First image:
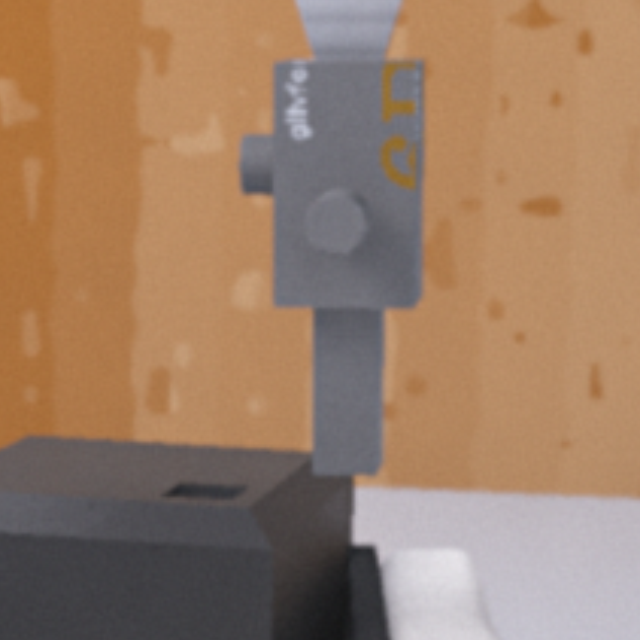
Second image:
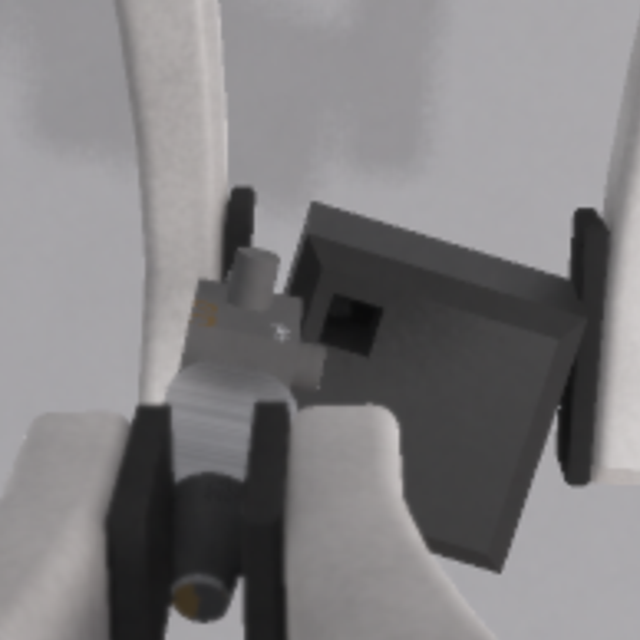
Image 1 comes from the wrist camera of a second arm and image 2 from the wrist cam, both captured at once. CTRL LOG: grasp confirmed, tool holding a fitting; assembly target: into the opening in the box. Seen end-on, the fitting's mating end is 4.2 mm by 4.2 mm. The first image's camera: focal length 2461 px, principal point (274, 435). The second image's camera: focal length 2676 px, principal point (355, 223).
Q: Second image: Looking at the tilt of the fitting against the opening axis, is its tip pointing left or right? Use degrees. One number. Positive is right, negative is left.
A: -1
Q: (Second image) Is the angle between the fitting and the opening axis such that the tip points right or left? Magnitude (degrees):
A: Left, 1°
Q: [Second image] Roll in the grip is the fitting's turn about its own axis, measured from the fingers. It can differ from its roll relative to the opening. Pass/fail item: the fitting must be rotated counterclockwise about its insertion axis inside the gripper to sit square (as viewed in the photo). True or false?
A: True
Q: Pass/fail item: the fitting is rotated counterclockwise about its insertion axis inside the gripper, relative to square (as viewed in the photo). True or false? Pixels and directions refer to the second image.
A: False
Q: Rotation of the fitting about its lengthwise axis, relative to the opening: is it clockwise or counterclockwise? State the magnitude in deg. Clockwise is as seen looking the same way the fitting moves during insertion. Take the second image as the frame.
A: Counterclockwise, 5°
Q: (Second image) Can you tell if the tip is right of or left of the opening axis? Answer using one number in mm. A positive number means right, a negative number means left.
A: -9.1
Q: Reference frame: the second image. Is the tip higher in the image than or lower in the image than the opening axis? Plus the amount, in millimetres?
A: Higher, 3.1 mm
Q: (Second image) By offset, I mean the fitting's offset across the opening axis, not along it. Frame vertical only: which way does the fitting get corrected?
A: Toward the bottom
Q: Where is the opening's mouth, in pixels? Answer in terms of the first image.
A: (205, 491)
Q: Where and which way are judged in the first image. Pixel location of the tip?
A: (348, 469)
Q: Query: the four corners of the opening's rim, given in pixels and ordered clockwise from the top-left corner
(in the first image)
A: (160, 496), (180, 482), (249, 486), (231, 500)
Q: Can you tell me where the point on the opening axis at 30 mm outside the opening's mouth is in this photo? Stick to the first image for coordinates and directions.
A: (210, 27)
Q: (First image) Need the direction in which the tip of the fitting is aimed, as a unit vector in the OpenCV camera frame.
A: [0.00, 0.98, 0.17]
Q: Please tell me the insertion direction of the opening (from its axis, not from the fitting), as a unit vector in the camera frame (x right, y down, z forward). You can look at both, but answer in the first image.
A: [-0.02, 0.99, 0.17]
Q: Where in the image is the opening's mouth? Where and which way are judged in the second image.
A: (351, 325)
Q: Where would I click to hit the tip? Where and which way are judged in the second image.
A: (247, 296)
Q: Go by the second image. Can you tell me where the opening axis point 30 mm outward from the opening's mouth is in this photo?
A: (345, 421)
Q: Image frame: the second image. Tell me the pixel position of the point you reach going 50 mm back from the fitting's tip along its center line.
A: (221, 465)
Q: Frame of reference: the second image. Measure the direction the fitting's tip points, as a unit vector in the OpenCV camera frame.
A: [0.00, -0.21, 0.98]
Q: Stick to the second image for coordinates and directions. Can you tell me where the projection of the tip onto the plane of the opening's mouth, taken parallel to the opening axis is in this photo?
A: (248, 290)
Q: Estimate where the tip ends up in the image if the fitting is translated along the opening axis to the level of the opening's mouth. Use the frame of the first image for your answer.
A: (347, 501)
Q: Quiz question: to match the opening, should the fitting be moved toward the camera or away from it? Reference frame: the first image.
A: Away from it
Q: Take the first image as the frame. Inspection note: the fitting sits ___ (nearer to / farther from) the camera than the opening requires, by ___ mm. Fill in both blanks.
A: Nearer to, 2.5 mm
